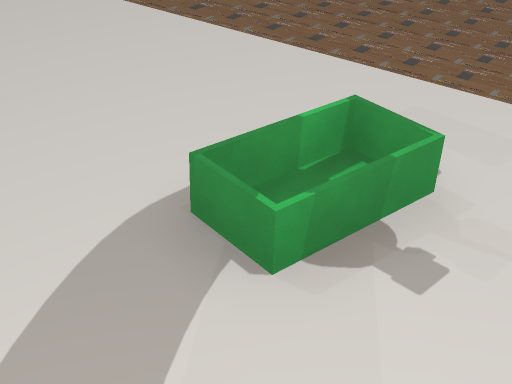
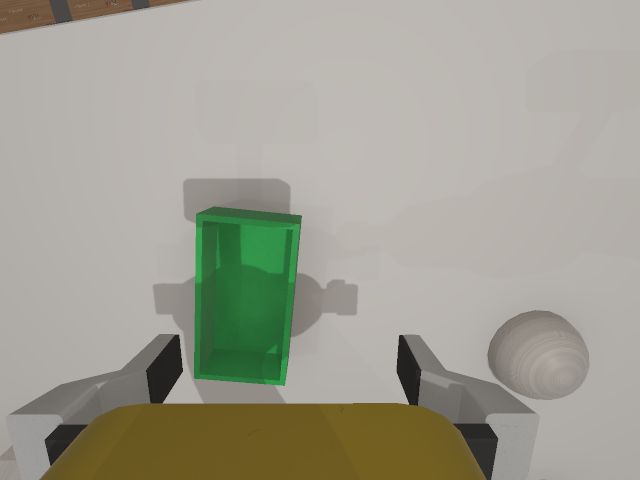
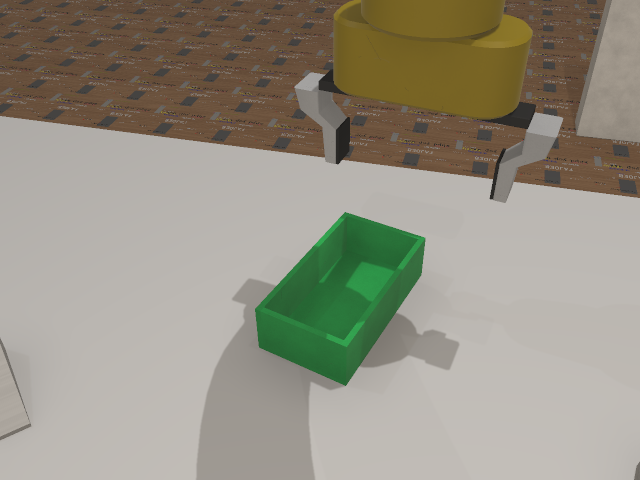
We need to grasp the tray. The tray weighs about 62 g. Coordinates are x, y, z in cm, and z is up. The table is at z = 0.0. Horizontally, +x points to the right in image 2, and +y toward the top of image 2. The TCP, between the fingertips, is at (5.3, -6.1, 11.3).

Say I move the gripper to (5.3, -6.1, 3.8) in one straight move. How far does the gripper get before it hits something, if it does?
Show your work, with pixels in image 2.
Path of the gripper's tip: (290, 353) to (298, 286)
Height above the table: 11.3 cm to 3.8 cm
Nothing is in the way.
Answer: All the way

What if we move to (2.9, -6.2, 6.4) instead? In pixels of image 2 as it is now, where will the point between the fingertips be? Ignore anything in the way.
(255, 306)

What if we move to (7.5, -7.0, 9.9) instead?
(337, 354)

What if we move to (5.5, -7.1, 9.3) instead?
(298, 347)

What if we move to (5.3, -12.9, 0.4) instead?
(302, 349)

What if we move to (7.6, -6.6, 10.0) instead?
(341, 347)

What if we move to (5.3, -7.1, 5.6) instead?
(297, 312)

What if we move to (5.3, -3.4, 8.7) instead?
(293, 274)

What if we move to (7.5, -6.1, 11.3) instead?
(340, 352)
